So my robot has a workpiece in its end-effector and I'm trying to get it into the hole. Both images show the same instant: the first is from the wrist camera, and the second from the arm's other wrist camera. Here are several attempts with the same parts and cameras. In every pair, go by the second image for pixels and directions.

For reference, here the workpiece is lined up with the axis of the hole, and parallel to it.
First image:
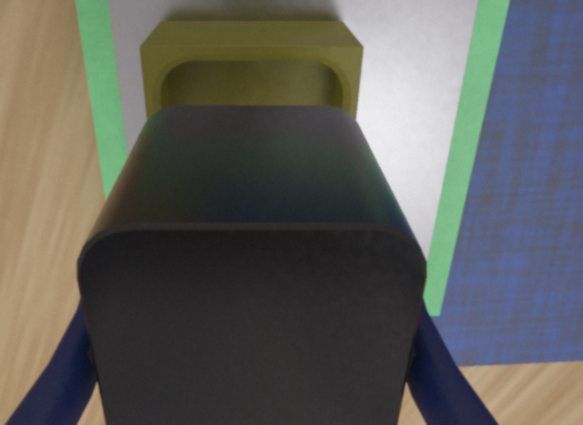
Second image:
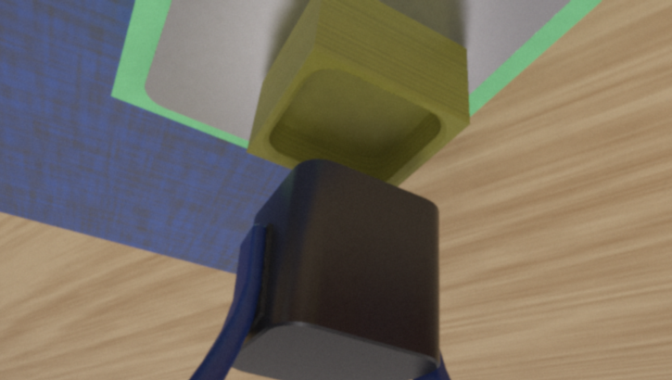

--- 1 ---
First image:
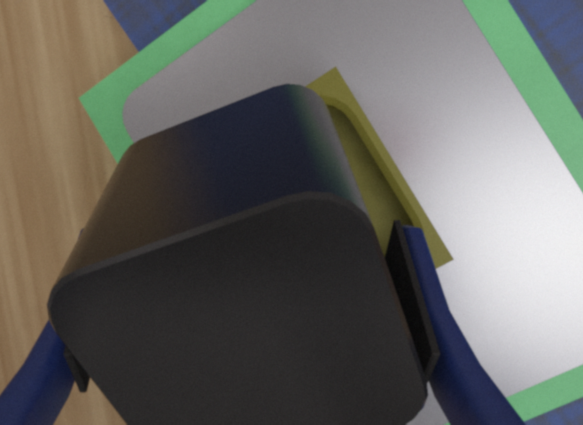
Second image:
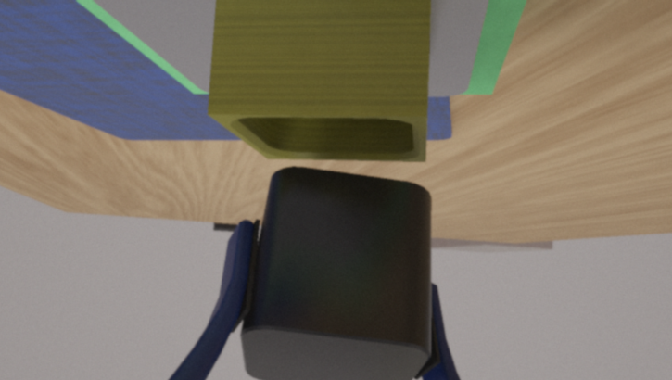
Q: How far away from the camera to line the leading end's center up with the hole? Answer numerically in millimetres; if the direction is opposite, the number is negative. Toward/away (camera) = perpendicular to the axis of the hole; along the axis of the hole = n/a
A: -7.0

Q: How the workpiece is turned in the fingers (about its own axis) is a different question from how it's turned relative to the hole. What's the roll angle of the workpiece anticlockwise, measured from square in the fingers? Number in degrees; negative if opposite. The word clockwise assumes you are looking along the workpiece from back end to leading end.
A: +22

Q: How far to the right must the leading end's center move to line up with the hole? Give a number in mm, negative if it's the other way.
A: -4.5

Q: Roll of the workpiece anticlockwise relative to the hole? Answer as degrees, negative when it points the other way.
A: -13

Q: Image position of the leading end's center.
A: (345,216)

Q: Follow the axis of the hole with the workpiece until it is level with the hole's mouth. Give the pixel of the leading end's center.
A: (348,148)

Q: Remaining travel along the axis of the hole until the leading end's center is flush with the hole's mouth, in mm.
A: 18.5 mm
